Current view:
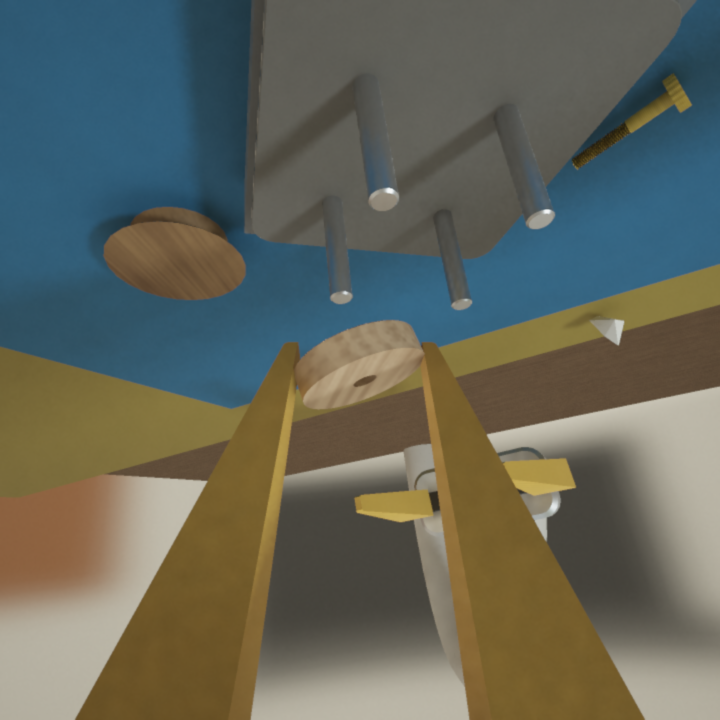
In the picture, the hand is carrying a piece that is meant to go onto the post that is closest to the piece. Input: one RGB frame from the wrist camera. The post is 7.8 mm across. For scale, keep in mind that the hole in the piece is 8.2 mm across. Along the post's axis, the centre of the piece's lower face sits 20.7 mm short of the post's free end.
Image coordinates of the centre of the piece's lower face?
(354, 354)
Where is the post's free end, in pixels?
(341, 299)
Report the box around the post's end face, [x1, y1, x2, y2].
[332, 294, 350, 303]
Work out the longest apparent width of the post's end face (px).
19
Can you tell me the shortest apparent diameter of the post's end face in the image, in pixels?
10
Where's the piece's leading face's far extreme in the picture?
(355, 375)
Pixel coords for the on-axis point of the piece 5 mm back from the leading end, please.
(359, 367)
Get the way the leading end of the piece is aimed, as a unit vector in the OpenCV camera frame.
[-0.36, -0.87, 0.34]
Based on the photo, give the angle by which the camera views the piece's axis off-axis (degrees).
69
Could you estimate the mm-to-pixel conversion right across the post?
2.9
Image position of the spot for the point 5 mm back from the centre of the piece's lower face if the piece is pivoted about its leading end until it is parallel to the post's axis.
(355, 368)
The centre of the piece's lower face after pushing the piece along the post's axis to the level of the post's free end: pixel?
(348, 301)
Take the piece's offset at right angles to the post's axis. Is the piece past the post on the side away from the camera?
Yes
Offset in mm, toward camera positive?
-1.9 mm
